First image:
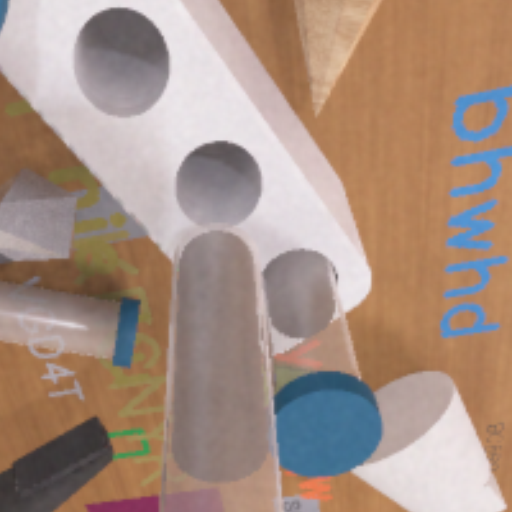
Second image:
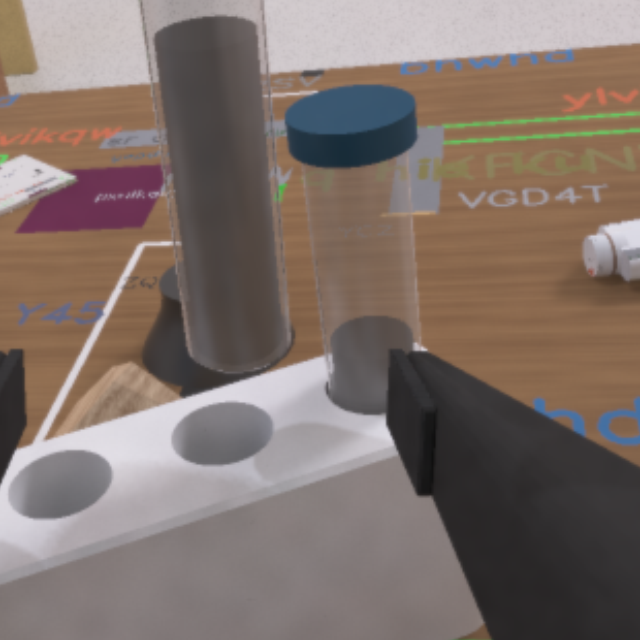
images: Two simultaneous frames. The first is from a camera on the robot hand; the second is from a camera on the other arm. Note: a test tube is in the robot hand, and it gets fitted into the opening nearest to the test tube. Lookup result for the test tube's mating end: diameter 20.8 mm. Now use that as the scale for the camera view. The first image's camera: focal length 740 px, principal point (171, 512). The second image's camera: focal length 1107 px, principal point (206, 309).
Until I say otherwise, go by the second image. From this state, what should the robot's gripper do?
Swing the test tube's back end 3 degrees to the left, pivoting on its leading end. Shift the test tube 6.7 mm to the left and 4.3 mm further from the camera. Then slide it straight in.
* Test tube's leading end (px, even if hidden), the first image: (216, 261)
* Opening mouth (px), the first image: (218, 187)
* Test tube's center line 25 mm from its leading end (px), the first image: (217, 323)
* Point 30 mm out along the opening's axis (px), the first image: (220, 242)
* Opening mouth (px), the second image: (222, 432)
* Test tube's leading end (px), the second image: (239, 345)
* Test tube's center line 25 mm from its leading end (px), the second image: (227, 235)
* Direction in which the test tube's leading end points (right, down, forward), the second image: [0.11, 0.84, 0.53]
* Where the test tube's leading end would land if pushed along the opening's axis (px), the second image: (255, 439)
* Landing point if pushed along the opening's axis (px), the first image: (215, 217)
